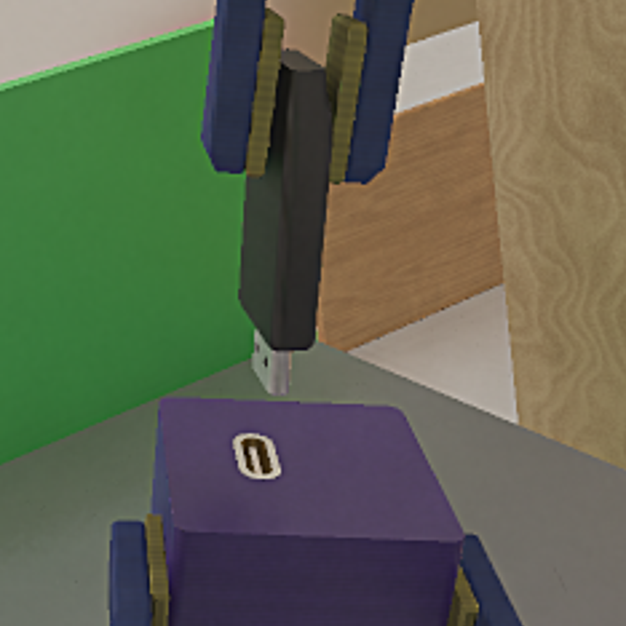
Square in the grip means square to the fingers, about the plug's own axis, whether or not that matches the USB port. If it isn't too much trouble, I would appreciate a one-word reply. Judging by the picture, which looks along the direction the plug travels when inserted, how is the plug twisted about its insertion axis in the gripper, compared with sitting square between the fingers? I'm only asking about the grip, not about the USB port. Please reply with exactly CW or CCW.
CCW

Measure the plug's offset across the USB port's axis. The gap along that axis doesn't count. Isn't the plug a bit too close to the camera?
Yes

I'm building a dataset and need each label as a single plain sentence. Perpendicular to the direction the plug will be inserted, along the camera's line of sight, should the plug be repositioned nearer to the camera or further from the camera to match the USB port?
It should be repositioned further from the camera.

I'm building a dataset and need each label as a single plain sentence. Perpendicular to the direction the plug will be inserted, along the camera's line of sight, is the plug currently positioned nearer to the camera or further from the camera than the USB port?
It is positioned nearer to the camera.

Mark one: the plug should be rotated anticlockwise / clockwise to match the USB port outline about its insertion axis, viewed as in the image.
clockwise

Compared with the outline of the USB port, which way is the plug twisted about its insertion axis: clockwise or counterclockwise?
It's twisted counterclockwise.

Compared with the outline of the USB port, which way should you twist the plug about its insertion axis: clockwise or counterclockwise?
Twist it clockwise.

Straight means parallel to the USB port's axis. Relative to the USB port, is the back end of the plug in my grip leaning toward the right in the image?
No
